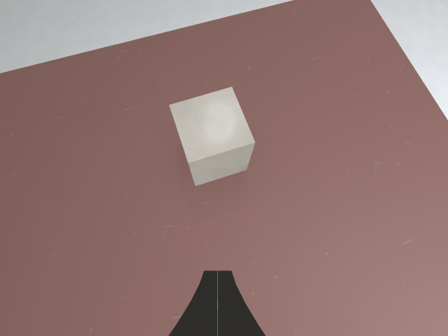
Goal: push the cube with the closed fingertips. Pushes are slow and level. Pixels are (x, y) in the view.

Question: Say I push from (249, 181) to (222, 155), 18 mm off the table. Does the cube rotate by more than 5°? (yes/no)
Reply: no
